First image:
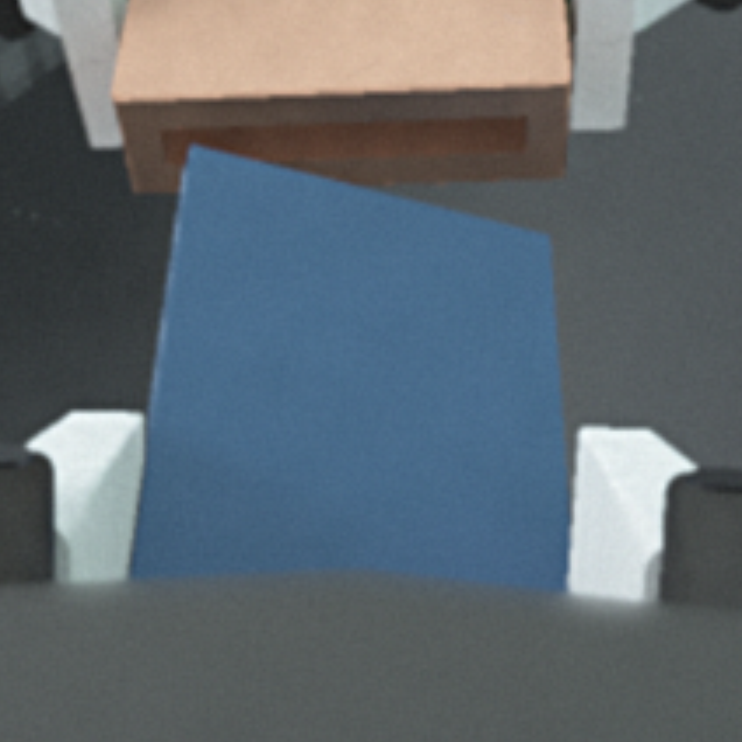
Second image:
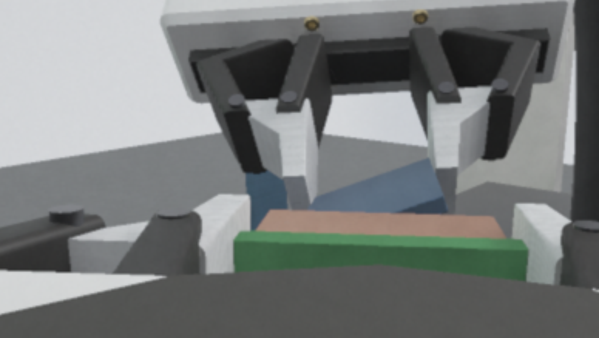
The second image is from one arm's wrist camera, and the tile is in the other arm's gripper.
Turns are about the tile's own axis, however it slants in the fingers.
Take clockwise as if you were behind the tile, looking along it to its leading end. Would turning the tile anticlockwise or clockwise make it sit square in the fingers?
Anticlockwise
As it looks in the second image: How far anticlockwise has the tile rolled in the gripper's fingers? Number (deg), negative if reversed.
16
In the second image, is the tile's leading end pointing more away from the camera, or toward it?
Toward
